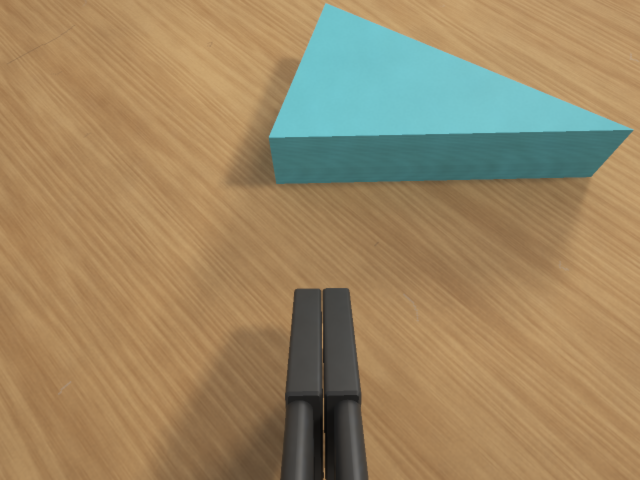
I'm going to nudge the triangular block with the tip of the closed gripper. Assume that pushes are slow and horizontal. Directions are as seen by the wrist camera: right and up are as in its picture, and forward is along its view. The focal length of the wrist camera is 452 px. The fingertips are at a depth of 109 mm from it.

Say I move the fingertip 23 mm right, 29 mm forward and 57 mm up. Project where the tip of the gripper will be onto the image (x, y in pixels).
(397, 122)

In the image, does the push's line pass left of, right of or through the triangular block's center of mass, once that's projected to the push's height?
Through it

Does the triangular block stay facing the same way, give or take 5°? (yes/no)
yes

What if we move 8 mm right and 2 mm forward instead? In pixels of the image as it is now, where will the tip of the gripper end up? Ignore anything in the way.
(356, 325)
